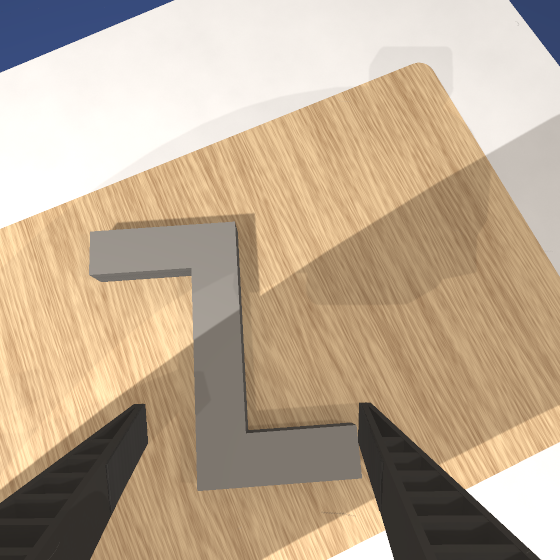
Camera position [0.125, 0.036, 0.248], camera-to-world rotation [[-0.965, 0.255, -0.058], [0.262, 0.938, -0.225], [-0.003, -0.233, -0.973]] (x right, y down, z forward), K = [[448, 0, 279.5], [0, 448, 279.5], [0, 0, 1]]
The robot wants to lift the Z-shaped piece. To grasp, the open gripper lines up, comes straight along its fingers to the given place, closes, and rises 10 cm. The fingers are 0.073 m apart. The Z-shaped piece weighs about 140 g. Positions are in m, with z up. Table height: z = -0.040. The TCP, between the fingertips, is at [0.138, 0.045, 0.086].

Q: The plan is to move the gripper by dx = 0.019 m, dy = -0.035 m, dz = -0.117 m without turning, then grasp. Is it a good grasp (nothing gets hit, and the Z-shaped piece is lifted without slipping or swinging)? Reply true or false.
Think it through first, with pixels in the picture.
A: Open fingertips: [160, 359] and [279, 359]
Their height above the table: 0.009 m
Way in: clear.
The fingers overlap it by 0.015 m from their tips.
Width at the pads: 0.029 m
Once gripped, the pads press on it head-on.
Weight: about 140 g
Center of mass: [219, 348]
The pads can hold that.
Answer: true

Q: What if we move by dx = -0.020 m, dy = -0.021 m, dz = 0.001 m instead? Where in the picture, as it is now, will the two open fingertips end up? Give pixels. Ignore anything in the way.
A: [188, 348] and [393, 347]
